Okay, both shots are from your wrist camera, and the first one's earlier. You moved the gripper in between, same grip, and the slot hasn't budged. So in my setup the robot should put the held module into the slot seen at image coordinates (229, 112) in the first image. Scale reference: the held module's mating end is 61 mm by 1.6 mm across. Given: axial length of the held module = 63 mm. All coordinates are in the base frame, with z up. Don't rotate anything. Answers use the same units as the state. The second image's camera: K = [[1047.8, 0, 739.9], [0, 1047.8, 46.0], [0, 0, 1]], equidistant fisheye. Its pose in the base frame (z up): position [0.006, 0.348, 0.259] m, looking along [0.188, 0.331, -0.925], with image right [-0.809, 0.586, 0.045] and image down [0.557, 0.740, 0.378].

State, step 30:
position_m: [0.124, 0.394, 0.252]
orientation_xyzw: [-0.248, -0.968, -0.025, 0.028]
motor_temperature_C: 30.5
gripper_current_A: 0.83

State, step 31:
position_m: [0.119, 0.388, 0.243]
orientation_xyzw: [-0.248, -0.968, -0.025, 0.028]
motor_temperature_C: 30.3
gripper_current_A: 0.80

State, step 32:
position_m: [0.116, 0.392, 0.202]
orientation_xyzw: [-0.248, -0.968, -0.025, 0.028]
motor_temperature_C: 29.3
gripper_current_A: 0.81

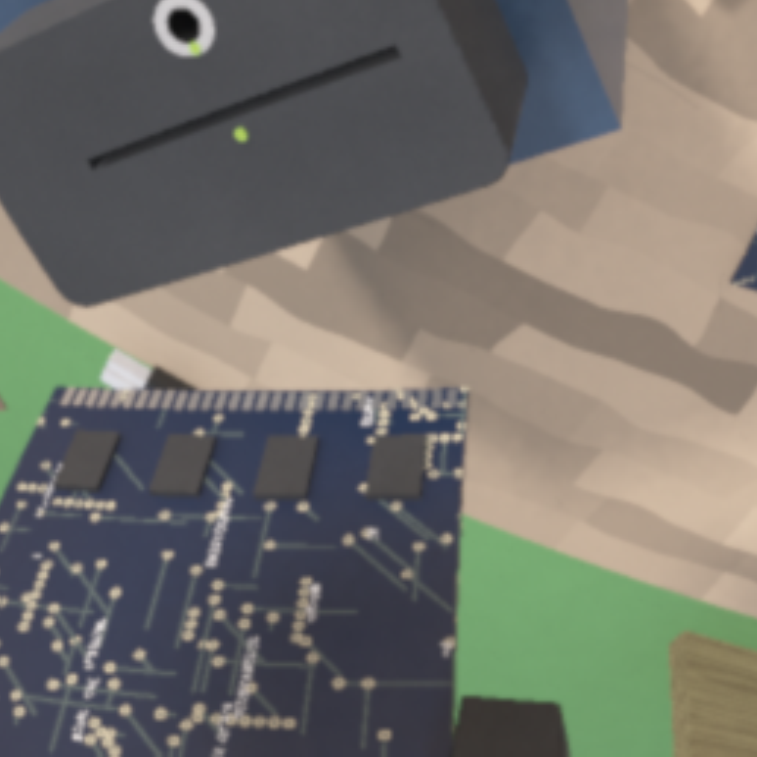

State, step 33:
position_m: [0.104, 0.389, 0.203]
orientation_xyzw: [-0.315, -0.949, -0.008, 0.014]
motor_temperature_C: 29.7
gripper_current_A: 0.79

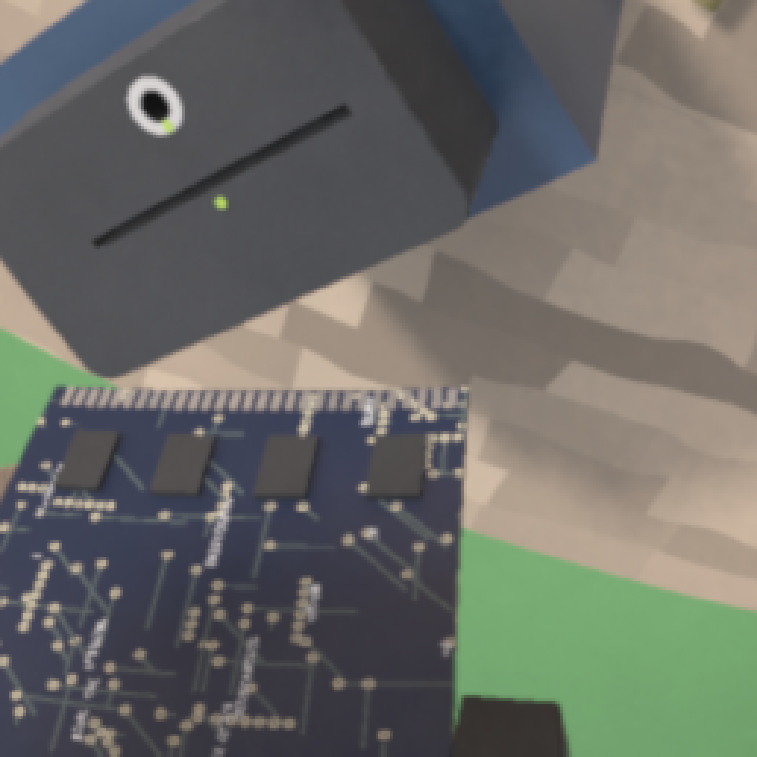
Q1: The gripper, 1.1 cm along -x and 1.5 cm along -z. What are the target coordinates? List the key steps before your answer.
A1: Now at [0.104, 0.389, 0.203]
Move by [-0.011, 0.000, -0.015]
x: 0.104 - 0.011 = 0.093
y: 0.389 + 0.000 = 0.389
z: 0.203 - 0.015 = 0.188
Answer: [0.093, 0.389, 0.188]
